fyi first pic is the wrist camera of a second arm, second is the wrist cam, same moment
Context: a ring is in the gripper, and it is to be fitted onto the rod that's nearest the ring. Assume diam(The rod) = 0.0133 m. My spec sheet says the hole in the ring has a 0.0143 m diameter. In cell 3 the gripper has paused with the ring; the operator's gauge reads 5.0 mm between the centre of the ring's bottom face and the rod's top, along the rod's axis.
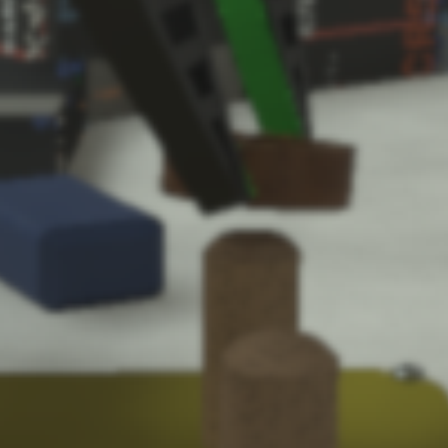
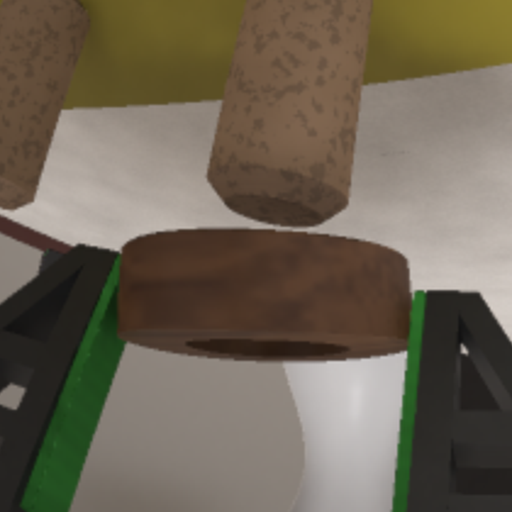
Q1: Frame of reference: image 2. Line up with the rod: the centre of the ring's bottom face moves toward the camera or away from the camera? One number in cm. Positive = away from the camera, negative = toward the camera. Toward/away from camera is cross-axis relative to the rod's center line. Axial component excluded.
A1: 0.0
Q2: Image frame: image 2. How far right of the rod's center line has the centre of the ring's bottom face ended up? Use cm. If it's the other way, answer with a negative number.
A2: 0.0
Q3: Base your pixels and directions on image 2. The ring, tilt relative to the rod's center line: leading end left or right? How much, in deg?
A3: left, 9°
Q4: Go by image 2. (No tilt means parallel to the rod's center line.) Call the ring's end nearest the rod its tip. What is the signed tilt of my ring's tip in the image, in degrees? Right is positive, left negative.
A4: -9°
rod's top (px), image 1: [252, 236]
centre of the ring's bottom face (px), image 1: [254, 199]
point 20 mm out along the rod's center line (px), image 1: [254, 86]
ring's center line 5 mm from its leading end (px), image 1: [258, 162]
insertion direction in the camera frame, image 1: [0.01, 0.93, 0.37]
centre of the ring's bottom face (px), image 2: [264, 263]
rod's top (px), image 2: [274, 212]
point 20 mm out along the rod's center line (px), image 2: [246, 422]
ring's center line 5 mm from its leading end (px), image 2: [266, 316]
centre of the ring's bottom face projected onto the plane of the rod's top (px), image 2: [272, 213]
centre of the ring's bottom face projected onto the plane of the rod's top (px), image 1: [254, 236]
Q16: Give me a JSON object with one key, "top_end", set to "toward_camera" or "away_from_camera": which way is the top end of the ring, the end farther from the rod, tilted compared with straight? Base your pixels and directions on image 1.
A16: {"top_end": "away_from_camera"}
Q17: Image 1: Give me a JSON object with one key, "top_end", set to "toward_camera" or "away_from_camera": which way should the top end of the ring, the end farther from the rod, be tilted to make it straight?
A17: {"top_end": "toward_camera"}
